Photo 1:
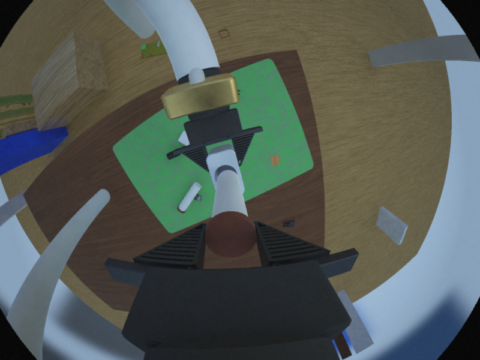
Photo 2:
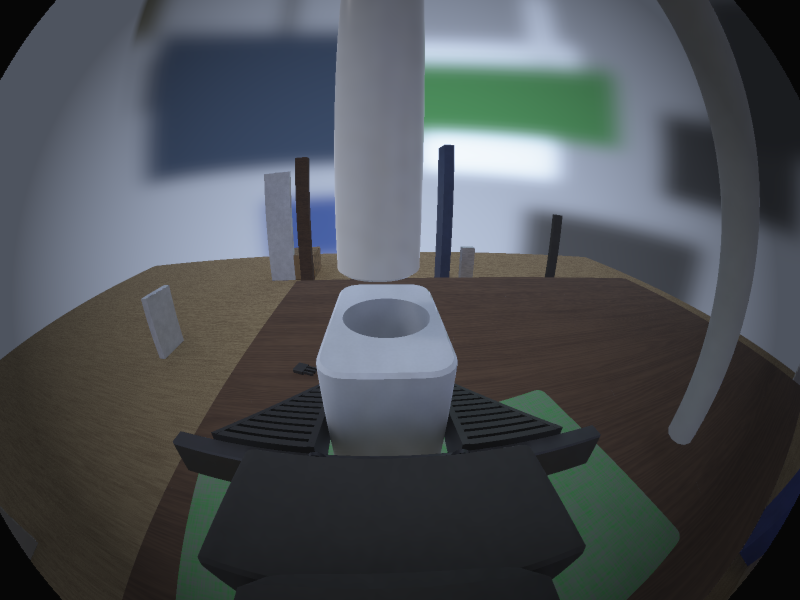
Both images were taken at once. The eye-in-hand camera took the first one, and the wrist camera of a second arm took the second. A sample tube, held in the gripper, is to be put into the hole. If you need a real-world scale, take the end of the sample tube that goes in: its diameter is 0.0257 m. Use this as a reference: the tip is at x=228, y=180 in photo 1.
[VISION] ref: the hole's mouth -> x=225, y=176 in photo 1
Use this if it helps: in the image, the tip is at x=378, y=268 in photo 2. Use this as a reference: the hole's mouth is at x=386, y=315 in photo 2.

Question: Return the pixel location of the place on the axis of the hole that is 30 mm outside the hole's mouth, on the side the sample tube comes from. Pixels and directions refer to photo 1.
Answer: x=226, y=184
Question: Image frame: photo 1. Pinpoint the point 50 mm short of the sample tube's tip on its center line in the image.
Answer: x=228, y=197
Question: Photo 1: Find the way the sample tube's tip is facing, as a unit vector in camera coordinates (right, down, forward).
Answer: [-0.06, -0.30, 0.95]
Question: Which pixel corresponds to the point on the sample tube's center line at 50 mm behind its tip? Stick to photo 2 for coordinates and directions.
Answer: x=379, y=107
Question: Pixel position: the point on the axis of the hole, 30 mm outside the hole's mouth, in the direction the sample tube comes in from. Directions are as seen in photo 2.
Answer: x=386, y=226
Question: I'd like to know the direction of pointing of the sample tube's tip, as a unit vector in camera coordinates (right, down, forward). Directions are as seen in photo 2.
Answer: [-0.02, 0.91, 0.41]
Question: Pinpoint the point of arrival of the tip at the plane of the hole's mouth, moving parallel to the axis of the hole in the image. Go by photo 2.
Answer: x=378, y=315
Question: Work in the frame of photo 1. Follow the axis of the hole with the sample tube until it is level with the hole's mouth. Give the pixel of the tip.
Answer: x=227, y=175
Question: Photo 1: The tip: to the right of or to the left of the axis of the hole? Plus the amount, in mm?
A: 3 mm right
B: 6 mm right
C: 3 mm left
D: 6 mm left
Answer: A
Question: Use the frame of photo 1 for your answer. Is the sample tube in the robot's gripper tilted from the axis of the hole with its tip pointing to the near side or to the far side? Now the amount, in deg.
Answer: far side, 2°
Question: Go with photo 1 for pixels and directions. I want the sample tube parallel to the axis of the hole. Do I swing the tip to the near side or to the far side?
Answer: near side
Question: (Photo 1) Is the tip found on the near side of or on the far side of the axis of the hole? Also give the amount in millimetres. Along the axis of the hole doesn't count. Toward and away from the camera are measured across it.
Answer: 0 mm
